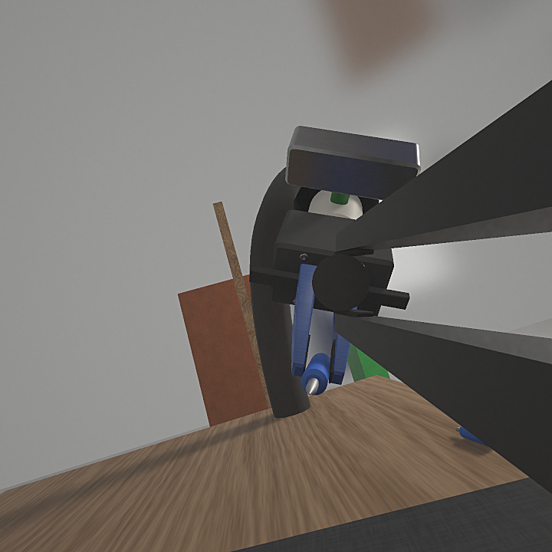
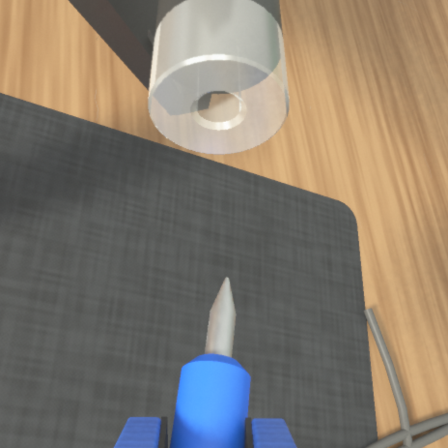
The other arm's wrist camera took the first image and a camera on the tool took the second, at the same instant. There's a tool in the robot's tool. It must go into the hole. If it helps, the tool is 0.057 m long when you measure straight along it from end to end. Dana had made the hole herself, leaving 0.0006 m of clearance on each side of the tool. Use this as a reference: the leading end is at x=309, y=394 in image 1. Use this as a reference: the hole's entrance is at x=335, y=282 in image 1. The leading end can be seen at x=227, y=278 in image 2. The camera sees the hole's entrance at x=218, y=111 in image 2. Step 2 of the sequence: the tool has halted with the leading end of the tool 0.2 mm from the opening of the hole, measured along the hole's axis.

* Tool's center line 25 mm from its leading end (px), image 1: x=315, y=377
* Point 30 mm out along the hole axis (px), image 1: x=331, y=282
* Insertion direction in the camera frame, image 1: [-0.10, -0.02, -1.00]
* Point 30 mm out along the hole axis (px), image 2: x=218, y=337
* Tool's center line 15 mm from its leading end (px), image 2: x=217, y=357
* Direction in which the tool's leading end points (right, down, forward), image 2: [0.12, -0.77, 0.63]
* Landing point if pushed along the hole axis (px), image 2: x=227, y=277
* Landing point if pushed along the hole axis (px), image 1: x=309, y=394

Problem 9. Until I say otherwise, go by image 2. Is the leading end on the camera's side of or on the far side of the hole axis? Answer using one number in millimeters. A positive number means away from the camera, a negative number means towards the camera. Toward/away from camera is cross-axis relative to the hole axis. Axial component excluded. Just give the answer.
44.2

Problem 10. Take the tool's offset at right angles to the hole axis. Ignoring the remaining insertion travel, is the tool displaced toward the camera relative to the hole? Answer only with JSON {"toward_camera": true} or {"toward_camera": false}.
{"toward_camera": false}

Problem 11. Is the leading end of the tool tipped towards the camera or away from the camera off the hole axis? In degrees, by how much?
1° away

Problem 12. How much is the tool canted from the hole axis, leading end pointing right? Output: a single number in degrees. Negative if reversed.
6

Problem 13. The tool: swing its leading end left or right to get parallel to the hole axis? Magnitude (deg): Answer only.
6° left
